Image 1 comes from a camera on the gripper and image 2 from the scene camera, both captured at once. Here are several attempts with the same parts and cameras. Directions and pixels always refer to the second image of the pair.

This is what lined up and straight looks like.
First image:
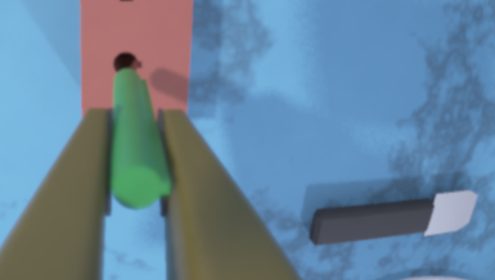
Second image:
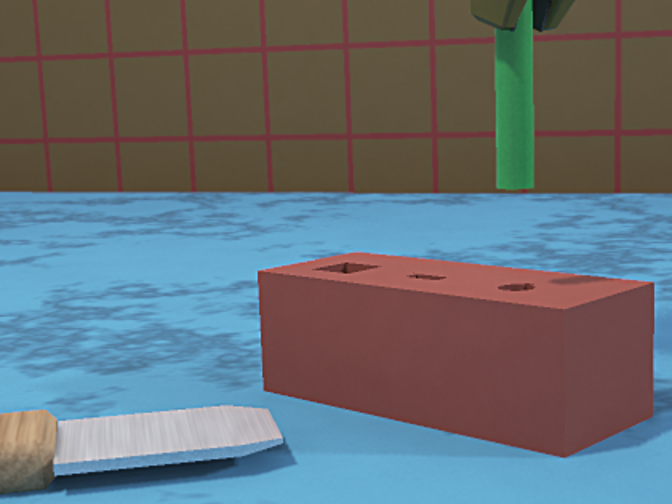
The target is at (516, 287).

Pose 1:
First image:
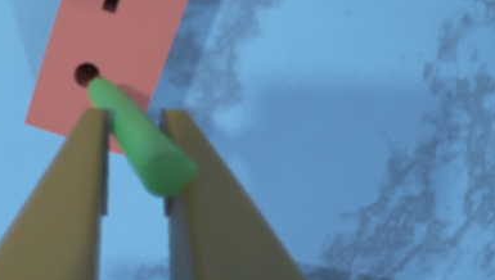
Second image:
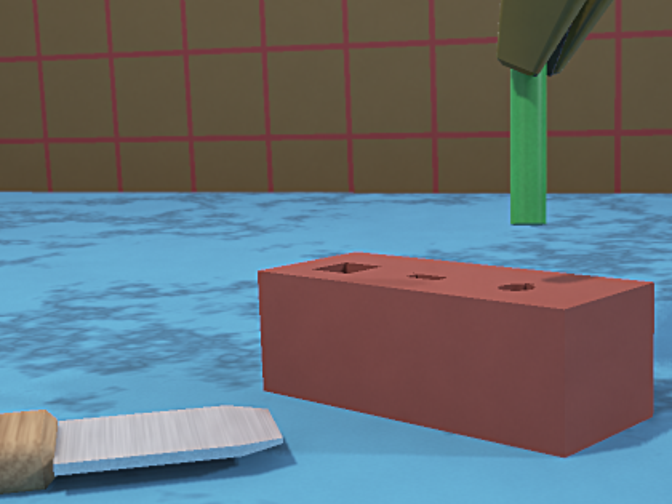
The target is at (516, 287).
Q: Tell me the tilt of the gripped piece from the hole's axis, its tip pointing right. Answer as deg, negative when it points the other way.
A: -0.5
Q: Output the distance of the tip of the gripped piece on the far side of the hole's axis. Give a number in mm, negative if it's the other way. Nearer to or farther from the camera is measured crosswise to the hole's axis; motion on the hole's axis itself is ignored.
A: 4
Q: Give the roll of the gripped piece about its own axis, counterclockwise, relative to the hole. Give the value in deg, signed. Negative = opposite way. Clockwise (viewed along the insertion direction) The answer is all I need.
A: 18.0
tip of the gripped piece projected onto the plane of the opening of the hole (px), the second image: (529, 284)
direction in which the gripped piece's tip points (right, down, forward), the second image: [0.00, 1.00, -0.02]

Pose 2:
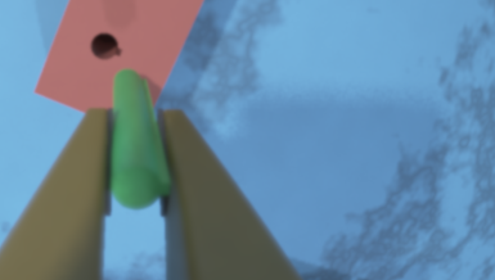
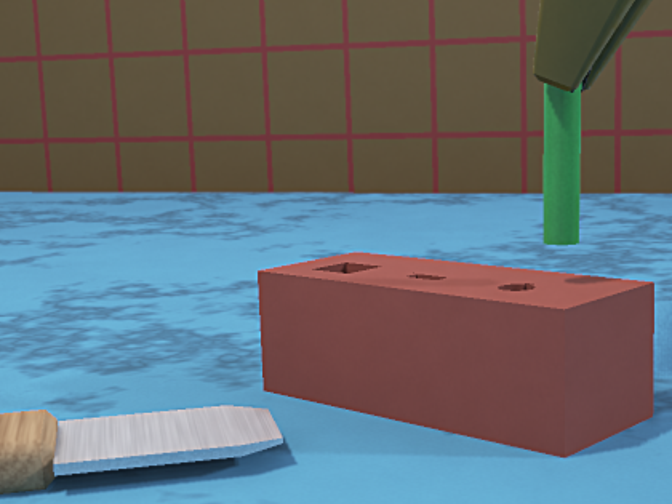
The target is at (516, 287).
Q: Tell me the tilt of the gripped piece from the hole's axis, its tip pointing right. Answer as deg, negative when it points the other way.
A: -0.8
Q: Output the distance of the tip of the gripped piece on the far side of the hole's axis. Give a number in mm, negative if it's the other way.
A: 5
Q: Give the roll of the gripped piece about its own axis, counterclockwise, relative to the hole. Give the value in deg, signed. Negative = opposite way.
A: 22.2
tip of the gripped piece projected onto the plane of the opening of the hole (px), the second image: (561, 283)
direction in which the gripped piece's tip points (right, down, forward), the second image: [0.01, 0.99, 0.16]
